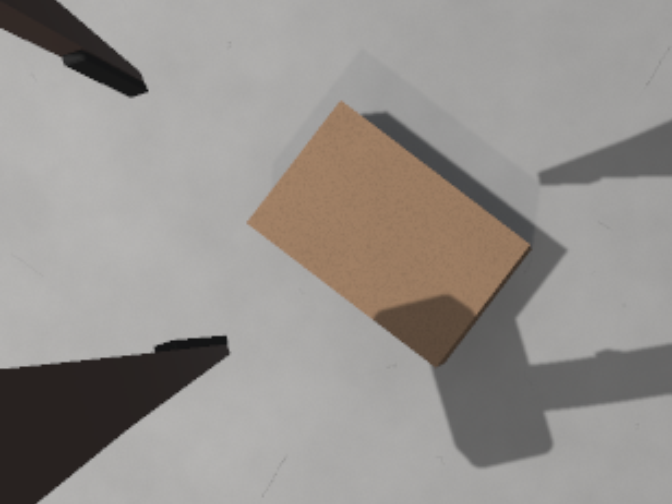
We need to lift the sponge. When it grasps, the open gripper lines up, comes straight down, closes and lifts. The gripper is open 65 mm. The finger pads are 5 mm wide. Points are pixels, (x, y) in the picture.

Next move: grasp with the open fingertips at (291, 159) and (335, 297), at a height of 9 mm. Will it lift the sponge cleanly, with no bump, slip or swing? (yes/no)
no
